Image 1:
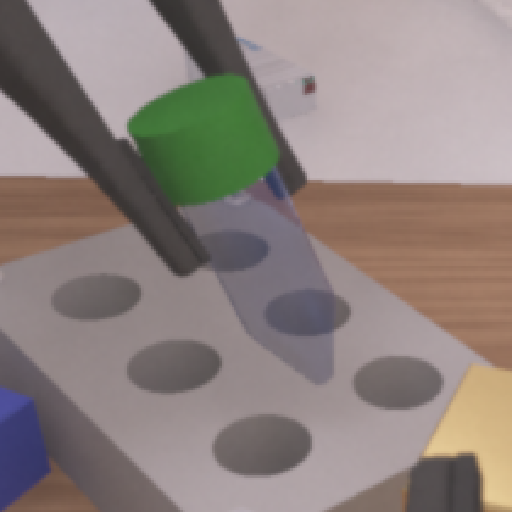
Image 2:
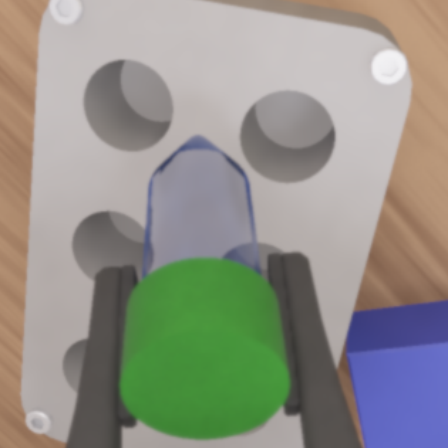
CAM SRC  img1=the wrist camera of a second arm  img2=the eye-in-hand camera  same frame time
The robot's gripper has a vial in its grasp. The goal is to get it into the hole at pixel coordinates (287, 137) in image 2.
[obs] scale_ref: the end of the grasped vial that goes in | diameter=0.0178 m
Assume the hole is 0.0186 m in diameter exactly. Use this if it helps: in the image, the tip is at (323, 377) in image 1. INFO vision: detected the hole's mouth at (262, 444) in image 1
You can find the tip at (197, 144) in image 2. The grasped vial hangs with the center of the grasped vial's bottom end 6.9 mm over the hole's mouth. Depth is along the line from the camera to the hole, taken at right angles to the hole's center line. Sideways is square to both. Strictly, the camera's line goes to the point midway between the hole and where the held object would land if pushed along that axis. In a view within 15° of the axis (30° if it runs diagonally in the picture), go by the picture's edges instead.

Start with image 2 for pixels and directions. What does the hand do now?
Swing the vial's tail end 17 deg left and 10 deg towards the camera, pivoting on its tip. Move the vial 15 mm right and 7 mm towards the camera. Then slide it straight in.
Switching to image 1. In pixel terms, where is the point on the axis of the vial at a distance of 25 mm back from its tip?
(270, 272)
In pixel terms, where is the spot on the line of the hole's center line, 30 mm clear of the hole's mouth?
(249, 314)
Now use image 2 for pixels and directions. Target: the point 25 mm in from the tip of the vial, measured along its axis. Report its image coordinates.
(200, 224)
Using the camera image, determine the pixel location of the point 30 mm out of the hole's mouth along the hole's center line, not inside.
(271, 186)
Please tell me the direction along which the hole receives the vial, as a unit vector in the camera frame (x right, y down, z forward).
[0.18, -0.39, 0.90]
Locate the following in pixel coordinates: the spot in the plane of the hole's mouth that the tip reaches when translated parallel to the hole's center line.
(204, 135)
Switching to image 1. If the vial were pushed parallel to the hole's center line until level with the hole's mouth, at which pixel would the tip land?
(324, 405)
